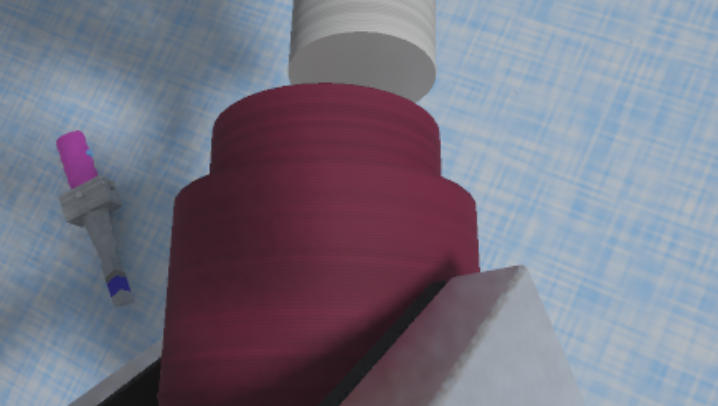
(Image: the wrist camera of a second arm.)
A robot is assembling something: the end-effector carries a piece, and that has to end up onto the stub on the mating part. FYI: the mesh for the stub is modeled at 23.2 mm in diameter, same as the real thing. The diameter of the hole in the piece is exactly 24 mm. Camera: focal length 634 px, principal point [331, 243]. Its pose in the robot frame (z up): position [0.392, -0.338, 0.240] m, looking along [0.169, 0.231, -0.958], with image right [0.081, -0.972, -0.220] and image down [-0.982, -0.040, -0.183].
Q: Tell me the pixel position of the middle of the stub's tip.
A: [361, 77]
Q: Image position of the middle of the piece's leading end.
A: [326, 139]
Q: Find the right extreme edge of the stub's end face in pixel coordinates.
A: [435, 80]
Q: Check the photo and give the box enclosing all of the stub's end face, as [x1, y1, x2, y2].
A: [288, 31, 435, 114]
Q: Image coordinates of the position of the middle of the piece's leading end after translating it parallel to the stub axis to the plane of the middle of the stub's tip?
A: [329, 82]
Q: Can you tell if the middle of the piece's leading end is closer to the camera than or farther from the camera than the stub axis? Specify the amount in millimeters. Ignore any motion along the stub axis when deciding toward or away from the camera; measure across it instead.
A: farther, 2 mm
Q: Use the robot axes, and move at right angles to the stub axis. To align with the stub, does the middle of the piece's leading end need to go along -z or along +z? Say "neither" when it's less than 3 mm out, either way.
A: neither
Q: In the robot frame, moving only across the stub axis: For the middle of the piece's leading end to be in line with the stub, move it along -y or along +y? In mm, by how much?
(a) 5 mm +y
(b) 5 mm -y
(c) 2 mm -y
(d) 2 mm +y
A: b
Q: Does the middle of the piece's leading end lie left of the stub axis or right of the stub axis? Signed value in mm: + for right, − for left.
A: -5
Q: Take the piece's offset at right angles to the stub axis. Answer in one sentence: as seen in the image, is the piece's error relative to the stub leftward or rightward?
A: Its error is leftward.
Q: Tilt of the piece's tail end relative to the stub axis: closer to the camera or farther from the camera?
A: farther
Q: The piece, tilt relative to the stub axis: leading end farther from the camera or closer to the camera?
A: closer
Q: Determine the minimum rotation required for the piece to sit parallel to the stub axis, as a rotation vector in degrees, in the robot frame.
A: [0, 2, -1]
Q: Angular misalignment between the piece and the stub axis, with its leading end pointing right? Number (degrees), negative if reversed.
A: -2
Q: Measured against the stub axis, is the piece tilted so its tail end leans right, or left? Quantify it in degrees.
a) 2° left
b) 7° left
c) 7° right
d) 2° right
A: d
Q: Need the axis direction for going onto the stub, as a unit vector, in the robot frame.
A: [0.99, 0.07, -0.13]
